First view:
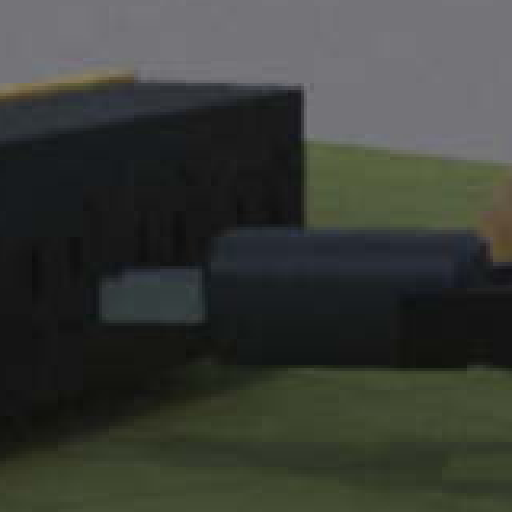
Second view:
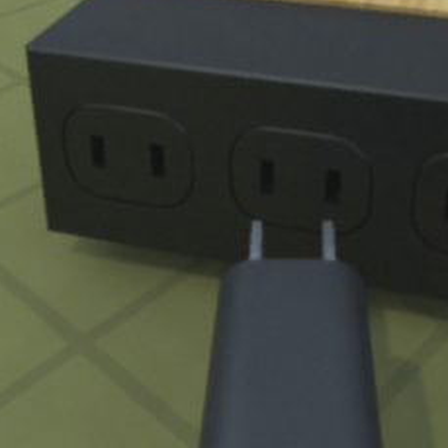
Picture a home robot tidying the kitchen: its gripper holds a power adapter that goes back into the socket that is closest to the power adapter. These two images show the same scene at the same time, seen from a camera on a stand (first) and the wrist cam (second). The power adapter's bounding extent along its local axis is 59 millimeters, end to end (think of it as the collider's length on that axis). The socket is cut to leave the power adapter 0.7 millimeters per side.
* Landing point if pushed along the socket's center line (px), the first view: (59, 291)
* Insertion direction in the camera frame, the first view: [-0.82, 0.01, 0.57]

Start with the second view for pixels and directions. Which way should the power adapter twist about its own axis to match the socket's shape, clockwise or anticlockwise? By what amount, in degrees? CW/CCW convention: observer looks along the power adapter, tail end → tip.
0 deg
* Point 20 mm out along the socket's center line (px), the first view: (166, 272)
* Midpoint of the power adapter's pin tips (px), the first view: (112, 295)

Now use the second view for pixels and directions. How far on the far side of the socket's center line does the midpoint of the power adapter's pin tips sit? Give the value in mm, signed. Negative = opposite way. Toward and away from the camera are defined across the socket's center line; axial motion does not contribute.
+4

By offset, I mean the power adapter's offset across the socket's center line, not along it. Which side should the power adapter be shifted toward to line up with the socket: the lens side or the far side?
the lens side
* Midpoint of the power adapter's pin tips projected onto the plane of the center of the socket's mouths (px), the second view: (304, 202)

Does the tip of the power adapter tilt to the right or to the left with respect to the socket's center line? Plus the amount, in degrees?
Left, 13 deg

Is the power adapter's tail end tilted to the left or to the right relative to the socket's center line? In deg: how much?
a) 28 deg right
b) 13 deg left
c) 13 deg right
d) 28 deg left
c
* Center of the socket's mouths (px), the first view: (55, 264)
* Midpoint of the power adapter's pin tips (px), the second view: (292, 234)

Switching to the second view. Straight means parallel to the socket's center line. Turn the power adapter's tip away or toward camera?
toward

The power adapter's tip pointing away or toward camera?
away

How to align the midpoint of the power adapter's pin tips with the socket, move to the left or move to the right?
Left
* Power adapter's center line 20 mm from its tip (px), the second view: (291, 315)
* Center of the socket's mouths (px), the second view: (299, 182)

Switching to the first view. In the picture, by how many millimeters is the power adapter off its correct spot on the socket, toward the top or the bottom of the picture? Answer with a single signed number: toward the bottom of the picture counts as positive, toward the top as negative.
+4 mm
